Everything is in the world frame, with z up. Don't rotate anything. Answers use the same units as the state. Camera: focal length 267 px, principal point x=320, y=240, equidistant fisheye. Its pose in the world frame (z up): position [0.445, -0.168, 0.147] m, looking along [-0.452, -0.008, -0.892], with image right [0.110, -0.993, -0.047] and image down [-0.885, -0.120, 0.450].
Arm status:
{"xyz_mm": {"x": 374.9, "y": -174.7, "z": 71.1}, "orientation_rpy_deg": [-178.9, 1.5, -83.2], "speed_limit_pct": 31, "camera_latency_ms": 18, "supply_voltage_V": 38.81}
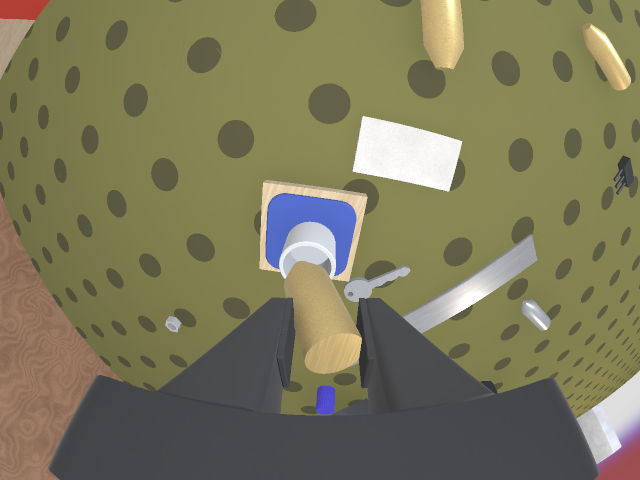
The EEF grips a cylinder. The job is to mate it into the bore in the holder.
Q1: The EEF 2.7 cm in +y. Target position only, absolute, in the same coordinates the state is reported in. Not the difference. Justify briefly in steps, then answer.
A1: Now at {"x": 374.9, "y": -174.7, "z": 71.1}
Move by {"x": 0.0, "y": 27.0, "z": 0.0}
x: 374.9 + 0.0 = 374.9
y: -174.7 + 27.0 = -147.7
z: 71.1 + 0.0 = 71.1
So: {"x": 374.9, "y": -147.7, "z": 71.1}
